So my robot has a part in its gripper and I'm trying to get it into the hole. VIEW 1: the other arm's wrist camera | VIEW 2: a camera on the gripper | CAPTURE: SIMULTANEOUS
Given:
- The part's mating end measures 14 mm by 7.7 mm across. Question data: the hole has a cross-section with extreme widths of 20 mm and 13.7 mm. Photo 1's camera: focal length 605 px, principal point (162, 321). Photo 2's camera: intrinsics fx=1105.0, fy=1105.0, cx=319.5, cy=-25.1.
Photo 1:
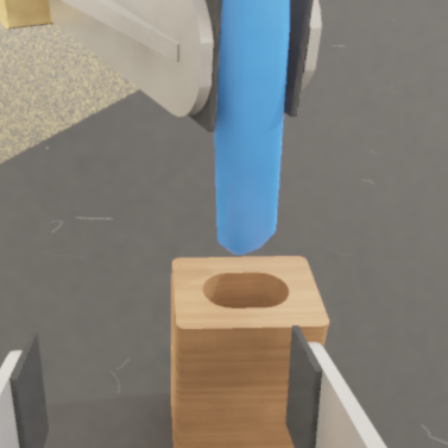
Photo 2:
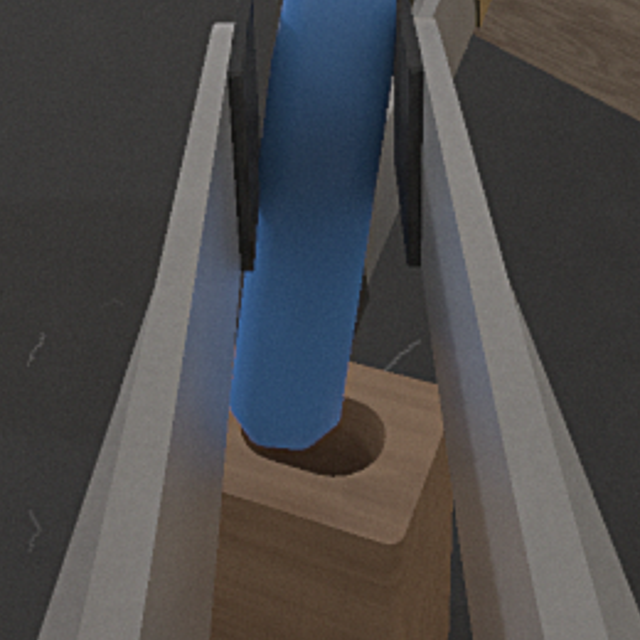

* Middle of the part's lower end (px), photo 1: (246, 245)
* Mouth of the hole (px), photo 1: (245, 289)
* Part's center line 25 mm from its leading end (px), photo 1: (248, 154)
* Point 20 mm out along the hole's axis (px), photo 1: (253, 213)
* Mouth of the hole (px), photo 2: (312, 428)
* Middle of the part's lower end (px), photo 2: (281, 435)
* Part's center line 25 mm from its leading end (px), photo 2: (305, 259)
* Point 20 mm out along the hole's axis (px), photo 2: (308, 309)
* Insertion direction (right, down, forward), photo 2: [0.03, 0.92, 0.40]
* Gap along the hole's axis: 6.7 mm
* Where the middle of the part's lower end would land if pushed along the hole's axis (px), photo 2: (283, 474)
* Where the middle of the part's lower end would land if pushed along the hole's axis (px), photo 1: (243, 268)

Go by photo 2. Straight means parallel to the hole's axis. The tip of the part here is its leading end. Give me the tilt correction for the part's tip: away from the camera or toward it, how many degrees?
Away from the camera, 7°

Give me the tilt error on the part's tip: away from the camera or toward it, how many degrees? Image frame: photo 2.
Toward the camera, 7°

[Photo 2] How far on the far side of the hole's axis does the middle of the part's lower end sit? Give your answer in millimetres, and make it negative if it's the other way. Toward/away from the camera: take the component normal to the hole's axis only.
-7.3

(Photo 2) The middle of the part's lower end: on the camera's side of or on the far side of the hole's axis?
Camera's side

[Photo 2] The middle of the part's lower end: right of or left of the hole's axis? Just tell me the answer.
Left

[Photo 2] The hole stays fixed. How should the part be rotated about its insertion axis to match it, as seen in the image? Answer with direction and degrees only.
clockwise 22 degrees

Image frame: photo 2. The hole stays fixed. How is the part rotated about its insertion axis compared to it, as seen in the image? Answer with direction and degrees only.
counterclockwise 22 degrees
